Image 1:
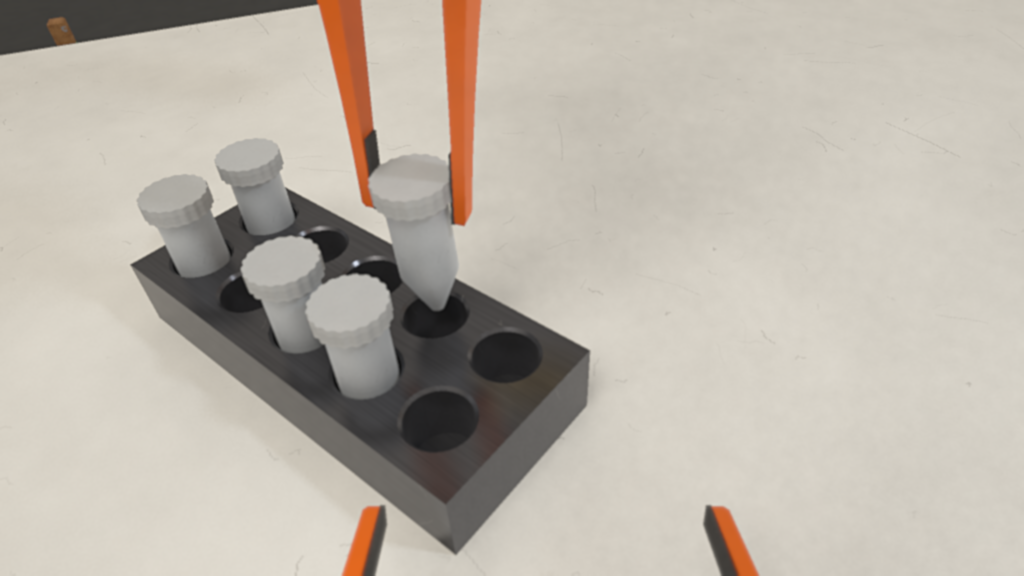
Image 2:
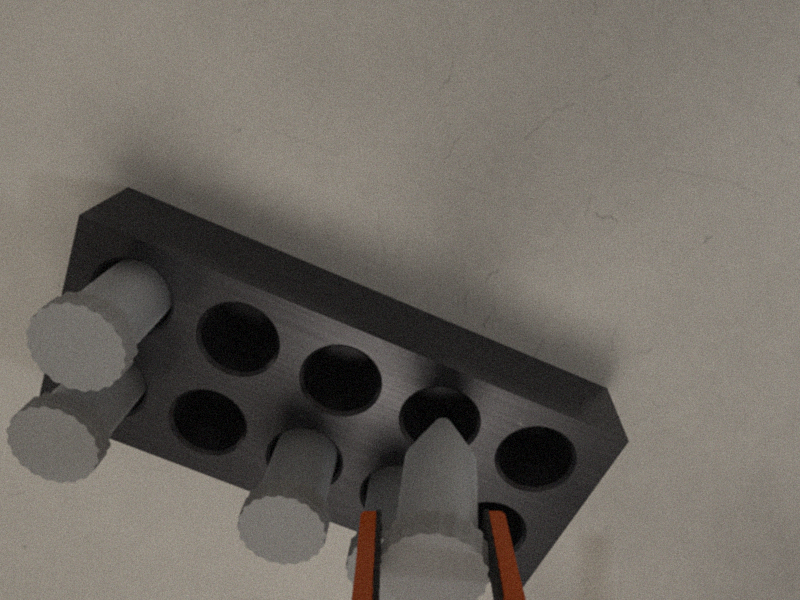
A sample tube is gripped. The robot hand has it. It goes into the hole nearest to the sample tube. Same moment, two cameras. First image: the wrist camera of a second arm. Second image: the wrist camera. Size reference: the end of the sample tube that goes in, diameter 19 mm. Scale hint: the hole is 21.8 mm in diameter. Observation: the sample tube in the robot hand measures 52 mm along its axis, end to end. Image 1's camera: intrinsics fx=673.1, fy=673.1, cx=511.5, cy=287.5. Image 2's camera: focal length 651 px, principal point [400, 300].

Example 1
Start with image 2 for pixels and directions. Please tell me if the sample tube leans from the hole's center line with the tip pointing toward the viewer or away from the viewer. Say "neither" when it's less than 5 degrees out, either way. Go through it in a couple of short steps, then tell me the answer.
If it were straight, the sample tube would be seen about 35° from end-on
It's seen about 37° from end-on
Its rear end leans 37 - 35 = 2° away from the viewer, so its tip points toward the viewer
So: neither
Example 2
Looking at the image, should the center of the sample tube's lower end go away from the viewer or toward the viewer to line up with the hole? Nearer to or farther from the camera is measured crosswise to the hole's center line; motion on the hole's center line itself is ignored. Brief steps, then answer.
Image 2: tip at [443, 424], hole at [439, 421]
Image 1: tip at [437, 305], hole at [434, 313]
Let g be the gap along the axis, d the offset away from image 2's camera, and s the offset to the right in image 2
s ≈ 1.0 mm
In image 2 it looks 0.9 mm out along the axis: 0.57 g + 0.82 d = 0.9
In image 1 it looks 2.3 mm out along the axis: 0.72 g - 0.62 d - 0.31 s = 2.3
Solving: g = 2.9 mm, d = -0.9 mm
So: Away
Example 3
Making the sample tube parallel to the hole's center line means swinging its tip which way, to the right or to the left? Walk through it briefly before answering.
Tip at [443, 424]
50 mm back along its center line: [433, 566]
If it were straight, that would be at [440, 561]
The difference has a component of 6.4 px to the left
At about 4.68 px/mm, that's 6.4 / 4.68 = 1.4 mm
Its rear end leans asin(1.4 / 50) = 2° that way, so its tip points to the right
So: Left
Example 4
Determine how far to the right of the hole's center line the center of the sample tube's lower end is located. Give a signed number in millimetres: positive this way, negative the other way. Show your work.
Tip at [443, 424], hole at [439, 421]
Gap along the axis ≈ 2.9 mm
Pushed straight in, it lands at [443, 418]
Its miss has a component of 3.6 px to the right
Scale that way ≈ 3.48 px/mm
Offset = 3.6 / 3.48 = 1.0 mm
So: 1.0
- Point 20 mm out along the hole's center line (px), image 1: [427, 268]
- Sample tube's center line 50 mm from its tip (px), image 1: [411, 182]
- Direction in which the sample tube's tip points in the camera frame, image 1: [0.07, 0.72, 0.69]
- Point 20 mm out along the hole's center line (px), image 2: [438, 465]
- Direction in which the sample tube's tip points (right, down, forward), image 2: [0.10, -0.44, 0.89]
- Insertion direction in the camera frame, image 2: [0.07, -0.41, 0.91]
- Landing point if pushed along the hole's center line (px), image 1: [438, 311]
